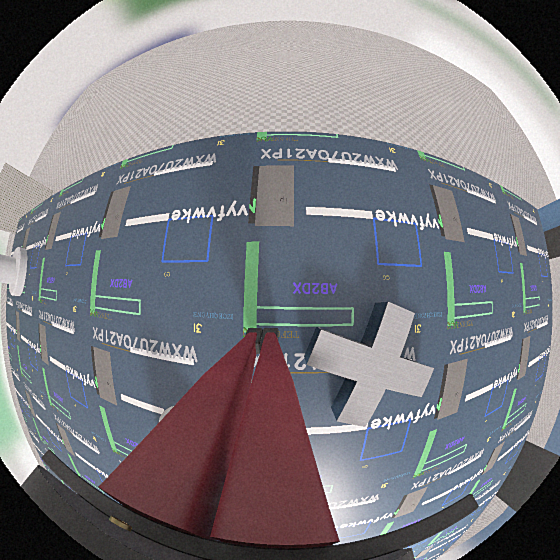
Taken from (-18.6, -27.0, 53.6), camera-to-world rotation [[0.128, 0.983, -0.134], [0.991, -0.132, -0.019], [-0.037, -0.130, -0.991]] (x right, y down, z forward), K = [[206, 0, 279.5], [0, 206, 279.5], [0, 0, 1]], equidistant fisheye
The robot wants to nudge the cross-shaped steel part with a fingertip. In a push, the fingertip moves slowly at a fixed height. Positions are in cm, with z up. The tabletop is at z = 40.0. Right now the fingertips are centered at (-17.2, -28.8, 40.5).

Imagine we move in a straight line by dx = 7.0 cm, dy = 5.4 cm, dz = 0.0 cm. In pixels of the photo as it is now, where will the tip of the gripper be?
(352, 415)

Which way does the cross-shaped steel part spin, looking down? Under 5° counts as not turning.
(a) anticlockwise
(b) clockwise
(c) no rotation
a
